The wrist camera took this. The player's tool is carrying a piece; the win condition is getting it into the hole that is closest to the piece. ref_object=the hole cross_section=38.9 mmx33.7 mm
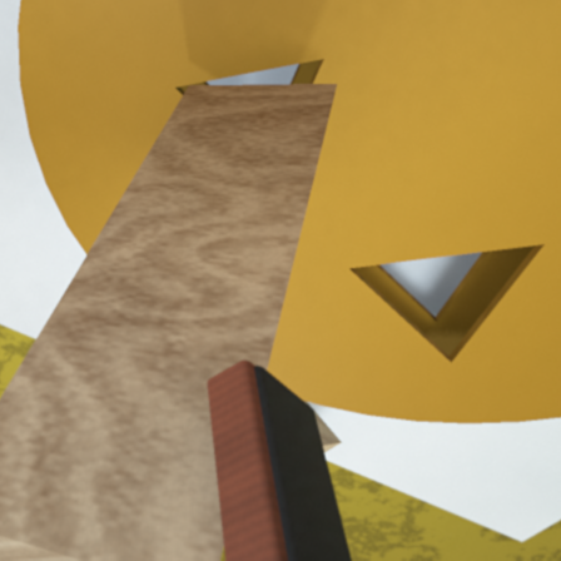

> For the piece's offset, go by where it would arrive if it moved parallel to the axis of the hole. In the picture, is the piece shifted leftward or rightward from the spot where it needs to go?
It's shifted rightward.
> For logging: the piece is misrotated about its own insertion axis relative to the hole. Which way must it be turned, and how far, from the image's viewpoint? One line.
counterclockwise 4 degrees
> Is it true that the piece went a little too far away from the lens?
No
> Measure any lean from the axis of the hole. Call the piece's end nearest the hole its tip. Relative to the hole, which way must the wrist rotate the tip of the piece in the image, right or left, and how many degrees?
Left, 15 degrees
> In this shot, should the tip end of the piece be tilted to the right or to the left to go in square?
It should be tilted to the left.
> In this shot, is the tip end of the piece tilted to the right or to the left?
It's tilted to the right.
